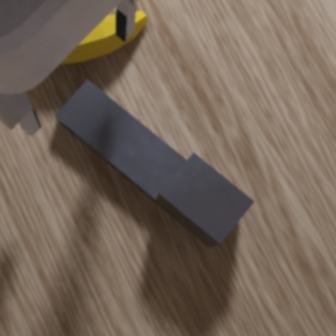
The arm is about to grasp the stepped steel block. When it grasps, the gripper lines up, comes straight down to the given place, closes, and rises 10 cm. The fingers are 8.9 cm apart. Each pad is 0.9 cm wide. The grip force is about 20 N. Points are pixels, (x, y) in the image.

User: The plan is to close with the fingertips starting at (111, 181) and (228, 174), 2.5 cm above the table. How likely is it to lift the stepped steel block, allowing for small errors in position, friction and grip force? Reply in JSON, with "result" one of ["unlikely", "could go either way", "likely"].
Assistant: {"result": "unlikely"}
